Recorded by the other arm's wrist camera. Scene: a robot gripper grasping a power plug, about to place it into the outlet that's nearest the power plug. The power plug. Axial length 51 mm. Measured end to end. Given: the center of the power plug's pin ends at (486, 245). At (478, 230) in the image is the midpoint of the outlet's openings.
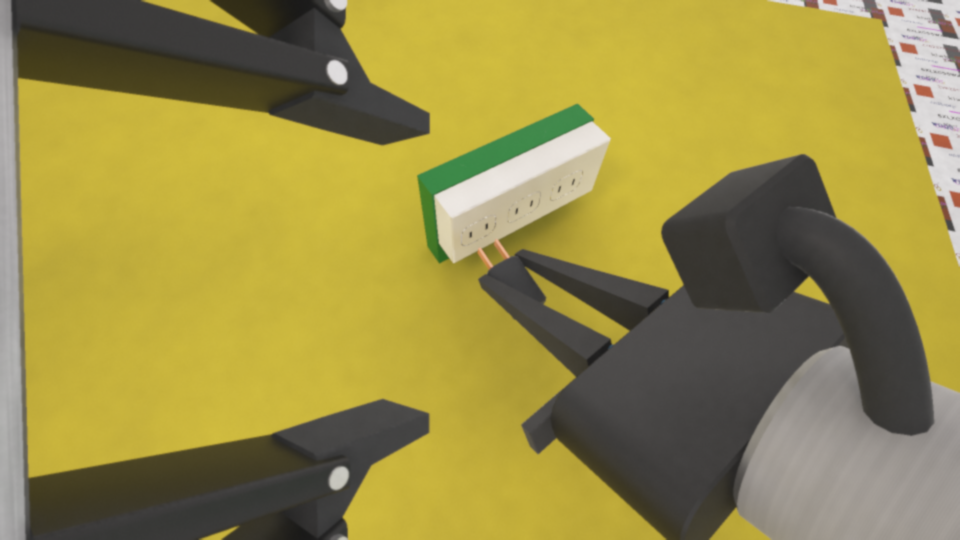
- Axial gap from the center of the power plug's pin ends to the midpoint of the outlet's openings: 14.9 mm
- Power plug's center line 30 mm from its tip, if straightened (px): (513, 279)
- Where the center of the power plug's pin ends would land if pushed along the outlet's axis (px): (474, 229)
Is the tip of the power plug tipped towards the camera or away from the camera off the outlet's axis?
Towards
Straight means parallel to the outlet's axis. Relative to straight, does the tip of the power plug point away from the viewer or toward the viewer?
toward
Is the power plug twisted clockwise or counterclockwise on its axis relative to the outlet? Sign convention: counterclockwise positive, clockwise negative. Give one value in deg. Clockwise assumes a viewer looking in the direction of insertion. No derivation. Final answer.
+1
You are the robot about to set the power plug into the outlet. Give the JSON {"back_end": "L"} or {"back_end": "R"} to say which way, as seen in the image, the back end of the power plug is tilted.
{"back_end": "L"}
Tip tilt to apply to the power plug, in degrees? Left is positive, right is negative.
+3°
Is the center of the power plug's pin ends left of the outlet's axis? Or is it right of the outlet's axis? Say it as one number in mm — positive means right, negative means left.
-1.8
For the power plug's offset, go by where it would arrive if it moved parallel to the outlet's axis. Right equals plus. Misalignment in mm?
-1.8 mm
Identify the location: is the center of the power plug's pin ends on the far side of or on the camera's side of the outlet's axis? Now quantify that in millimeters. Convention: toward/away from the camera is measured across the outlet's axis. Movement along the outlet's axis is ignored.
Camera's side, 4.7 mm
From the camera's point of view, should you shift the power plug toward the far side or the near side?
The far side
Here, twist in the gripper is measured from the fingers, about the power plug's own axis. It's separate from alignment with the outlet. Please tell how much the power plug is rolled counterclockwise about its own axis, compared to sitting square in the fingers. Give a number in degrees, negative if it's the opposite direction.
+1
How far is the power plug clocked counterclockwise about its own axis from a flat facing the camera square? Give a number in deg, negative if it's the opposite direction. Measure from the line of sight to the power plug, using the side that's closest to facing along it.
-20
